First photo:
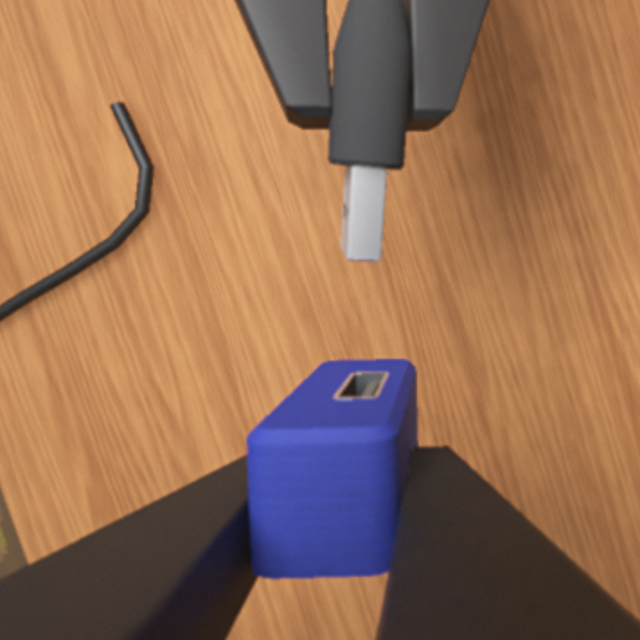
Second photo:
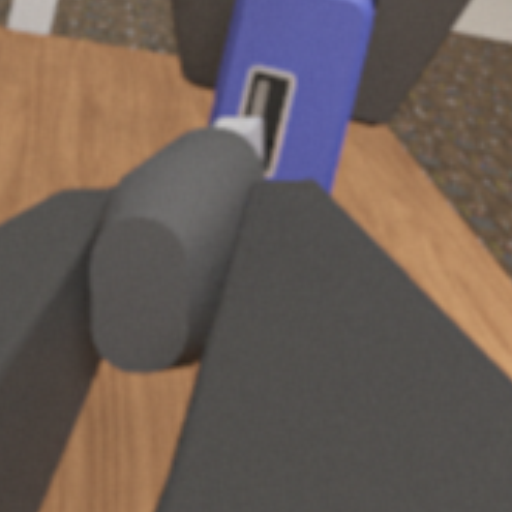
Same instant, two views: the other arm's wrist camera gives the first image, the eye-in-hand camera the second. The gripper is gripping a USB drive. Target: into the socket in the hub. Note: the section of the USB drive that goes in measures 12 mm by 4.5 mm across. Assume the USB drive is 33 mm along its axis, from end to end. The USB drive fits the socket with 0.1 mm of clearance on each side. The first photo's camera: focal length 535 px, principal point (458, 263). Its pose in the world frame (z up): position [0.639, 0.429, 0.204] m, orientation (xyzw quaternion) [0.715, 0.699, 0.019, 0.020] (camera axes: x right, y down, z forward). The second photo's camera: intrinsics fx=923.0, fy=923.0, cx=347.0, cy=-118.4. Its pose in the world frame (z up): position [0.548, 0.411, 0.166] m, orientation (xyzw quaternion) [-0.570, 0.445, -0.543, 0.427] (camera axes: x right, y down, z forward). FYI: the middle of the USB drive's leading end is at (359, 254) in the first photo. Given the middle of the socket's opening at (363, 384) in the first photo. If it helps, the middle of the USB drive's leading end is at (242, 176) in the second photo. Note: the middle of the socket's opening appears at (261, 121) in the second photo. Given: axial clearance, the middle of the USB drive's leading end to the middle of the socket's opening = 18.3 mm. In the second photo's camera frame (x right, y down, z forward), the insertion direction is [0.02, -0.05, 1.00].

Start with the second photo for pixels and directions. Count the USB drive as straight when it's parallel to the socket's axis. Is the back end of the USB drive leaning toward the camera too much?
Yes
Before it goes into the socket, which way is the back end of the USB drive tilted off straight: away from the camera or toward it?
The back end is tilted 5.1° toward the camera.
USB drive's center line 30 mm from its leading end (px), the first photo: (373, 27)
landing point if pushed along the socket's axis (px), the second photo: (261, 121)
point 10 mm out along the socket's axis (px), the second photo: (252, 149)
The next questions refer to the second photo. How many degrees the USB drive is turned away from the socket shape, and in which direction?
15.7° counterclockwise
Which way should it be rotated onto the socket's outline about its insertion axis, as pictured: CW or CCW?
CW
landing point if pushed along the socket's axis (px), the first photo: (363, 384)
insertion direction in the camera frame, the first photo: [0.02, 1.00, 0.05]
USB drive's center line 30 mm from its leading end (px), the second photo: (152, 279)
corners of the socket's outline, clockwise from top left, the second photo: (254, 69), (291, 78), (269, 173), (231, 164)
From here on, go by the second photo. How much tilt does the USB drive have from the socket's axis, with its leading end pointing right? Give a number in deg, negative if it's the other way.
6.8
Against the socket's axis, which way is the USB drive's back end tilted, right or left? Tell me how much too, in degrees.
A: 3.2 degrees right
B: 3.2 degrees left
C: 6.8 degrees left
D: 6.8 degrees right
C
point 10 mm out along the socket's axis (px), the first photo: (361, 313)
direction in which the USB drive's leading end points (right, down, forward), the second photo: [0.10, 0.07, 0.99]
